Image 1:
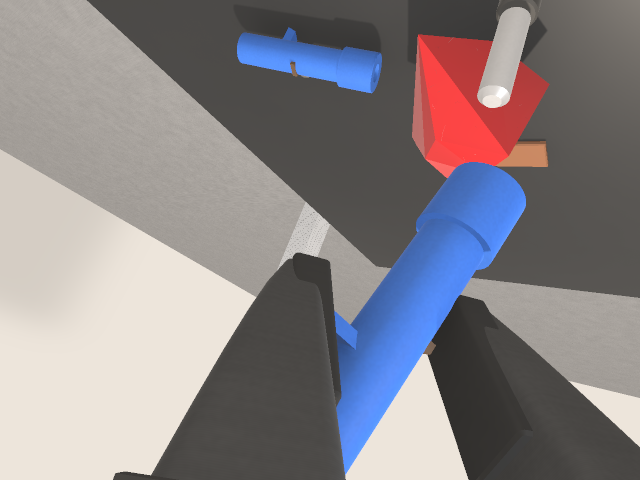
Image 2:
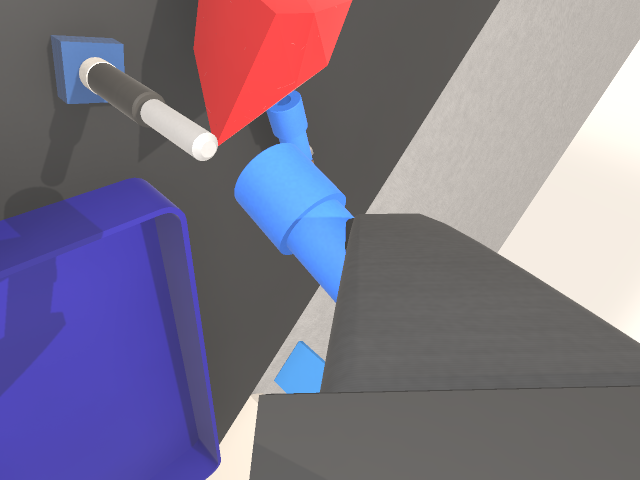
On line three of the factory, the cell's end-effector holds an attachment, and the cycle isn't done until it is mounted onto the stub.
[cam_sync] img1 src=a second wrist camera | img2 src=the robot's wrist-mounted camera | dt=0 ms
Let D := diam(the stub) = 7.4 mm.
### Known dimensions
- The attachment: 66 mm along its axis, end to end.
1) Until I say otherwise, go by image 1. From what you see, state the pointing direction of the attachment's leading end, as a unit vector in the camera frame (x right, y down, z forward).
[0.60, -0.72, 0.35]
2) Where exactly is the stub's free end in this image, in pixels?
[491, 101]
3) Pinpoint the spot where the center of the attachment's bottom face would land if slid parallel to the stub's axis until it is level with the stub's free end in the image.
[509, 107]
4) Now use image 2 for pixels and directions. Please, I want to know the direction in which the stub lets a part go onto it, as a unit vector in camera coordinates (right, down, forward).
[-0.70, -0.49, 0.52]
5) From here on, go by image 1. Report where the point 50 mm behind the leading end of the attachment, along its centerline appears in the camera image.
[356, 382]
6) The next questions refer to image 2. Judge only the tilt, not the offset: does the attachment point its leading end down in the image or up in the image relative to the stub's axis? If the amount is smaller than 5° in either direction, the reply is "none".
up
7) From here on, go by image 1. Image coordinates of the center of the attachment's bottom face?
[487, 191]
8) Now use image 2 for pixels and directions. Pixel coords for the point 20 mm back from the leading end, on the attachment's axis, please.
[328, 241]
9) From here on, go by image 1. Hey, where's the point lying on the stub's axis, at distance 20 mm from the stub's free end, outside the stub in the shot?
[472, 172]
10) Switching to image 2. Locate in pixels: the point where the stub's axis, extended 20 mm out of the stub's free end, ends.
[260, 183]
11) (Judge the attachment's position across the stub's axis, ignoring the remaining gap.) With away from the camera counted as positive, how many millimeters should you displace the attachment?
3.4 mm
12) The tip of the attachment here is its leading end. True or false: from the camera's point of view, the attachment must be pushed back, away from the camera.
True
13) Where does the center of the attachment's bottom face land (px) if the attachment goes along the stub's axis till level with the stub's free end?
[204, 134]
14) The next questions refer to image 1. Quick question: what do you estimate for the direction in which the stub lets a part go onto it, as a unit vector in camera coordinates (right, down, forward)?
[0.35, -0.88, 0.32]
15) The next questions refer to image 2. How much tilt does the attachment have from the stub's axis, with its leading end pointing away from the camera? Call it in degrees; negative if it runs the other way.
-11.5
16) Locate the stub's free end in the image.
[208, 149]
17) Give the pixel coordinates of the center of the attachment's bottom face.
[267, 174]
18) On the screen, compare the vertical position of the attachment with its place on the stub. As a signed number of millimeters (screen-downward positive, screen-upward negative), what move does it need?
+2.5 mm
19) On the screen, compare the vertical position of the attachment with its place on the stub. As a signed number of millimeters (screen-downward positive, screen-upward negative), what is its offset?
-2.5 mm
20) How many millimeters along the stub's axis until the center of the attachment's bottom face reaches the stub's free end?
23.3 mm
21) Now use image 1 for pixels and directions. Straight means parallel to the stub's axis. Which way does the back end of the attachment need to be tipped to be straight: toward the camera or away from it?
The back end needs to be tipped away from the camera.
